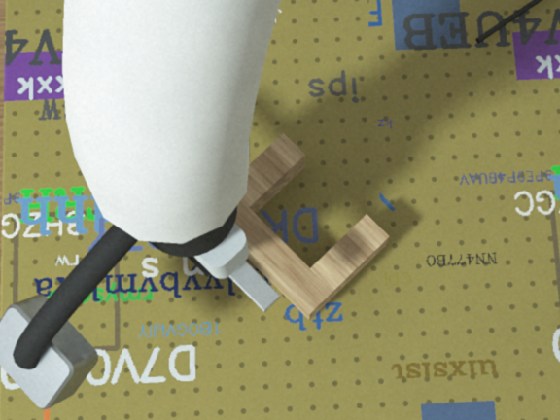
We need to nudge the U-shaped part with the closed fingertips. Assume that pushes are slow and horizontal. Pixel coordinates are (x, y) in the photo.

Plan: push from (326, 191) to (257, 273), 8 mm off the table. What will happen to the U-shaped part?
It slides along with almost no turn.
